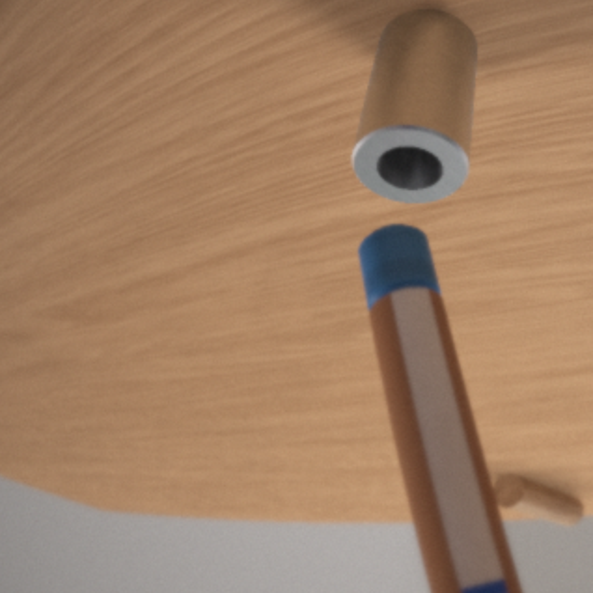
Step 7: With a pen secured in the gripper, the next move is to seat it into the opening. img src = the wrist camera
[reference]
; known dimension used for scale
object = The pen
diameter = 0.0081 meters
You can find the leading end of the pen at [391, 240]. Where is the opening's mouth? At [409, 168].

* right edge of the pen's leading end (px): [417, 238]
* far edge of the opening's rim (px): [406, 189]
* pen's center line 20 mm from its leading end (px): [427, 399]
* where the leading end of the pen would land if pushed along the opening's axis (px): [404, 151]

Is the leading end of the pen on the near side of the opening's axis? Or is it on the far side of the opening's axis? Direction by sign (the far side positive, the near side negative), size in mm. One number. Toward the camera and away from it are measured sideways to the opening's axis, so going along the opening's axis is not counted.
-3

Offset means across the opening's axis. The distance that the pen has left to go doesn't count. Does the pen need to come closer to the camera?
No.

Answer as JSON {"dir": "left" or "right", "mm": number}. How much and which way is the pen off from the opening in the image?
{"dir": "left", "mm": 1}

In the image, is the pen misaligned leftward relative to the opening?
Yes

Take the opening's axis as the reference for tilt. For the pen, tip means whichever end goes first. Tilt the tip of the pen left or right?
Right
